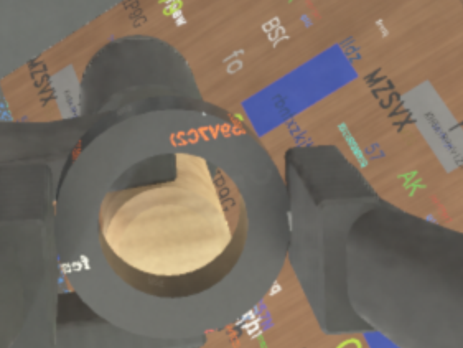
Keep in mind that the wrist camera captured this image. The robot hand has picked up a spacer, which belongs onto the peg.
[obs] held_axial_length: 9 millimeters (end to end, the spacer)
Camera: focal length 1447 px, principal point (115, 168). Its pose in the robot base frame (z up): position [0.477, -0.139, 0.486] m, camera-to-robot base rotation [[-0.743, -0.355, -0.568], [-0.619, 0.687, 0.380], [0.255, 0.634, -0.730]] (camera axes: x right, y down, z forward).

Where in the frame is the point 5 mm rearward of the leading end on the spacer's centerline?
(170, 216)
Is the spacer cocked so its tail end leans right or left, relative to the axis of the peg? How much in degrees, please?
0°
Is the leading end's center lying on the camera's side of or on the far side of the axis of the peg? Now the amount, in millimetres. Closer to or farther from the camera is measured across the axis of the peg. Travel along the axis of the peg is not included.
9.7 mm to the camera's side
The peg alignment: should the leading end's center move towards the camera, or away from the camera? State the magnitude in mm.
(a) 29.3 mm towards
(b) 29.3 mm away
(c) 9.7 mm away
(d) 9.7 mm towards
c
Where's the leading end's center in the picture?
(168, 206)
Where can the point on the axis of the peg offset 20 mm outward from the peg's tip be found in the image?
(177, 299)
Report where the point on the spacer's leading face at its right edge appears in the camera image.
(279, 184)
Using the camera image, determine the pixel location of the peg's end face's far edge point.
(178, 300)
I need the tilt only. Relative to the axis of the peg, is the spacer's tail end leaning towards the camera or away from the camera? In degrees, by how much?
0°
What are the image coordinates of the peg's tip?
(168, 253)
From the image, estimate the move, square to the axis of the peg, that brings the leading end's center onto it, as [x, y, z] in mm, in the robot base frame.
[-5.2, 6.9, 4.6]
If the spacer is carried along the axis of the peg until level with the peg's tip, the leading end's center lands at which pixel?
(164, 185)
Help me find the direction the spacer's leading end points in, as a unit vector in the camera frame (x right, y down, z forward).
[-0.02, -0.23, 0.97]
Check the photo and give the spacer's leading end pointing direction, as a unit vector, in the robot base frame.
[-0.46, 0.22, -0.86]
